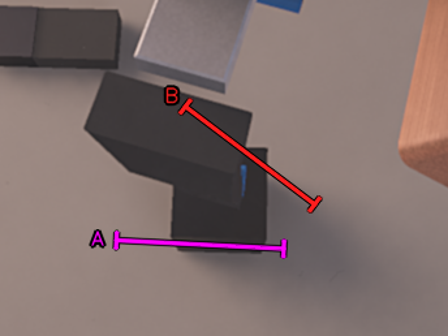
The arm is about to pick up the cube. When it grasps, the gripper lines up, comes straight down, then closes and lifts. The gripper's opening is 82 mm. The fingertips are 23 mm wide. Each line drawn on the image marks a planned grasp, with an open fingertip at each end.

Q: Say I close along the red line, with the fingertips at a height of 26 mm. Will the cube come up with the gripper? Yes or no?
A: No
